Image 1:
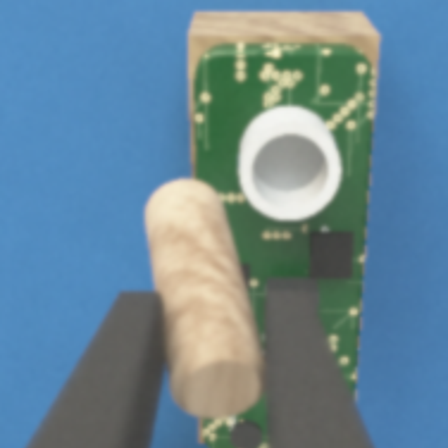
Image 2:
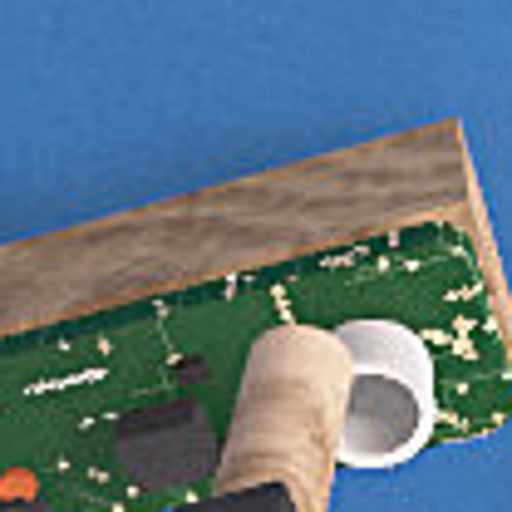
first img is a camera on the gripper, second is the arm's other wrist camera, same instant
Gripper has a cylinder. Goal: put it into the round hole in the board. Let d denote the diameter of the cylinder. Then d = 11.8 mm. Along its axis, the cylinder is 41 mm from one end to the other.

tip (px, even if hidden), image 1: (183, 210)
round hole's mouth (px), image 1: (290, 172)
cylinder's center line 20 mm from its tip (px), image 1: (199, 287)
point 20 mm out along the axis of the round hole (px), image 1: (296, 215)
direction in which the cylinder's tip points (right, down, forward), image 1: [-0.16, -0.63, 0.76]
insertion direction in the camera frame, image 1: [0.00, -0.47, 0.88]
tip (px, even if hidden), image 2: (304, 354)
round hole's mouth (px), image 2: (370, 415)
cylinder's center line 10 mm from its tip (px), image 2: (288, 418)
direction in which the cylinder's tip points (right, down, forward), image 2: [0.18, -0.69, 0.70]
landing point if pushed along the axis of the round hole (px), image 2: (306, 312)
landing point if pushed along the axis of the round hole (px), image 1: (187, 190)
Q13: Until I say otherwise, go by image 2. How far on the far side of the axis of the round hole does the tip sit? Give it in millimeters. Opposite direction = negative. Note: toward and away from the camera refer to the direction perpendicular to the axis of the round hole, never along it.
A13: -14.5
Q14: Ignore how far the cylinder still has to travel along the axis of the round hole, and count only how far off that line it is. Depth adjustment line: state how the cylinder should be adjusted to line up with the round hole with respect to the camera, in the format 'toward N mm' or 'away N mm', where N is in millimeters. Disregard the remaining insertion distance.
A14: away 14.5 mm
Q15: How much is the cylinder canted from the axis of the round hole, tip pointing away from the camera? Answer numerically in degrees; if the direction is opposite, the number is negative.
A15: -12.3
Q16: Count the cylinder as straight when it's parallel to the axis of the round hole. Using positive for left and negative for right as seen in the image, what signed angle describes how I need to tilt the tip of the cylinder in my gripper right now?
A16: 7.8°
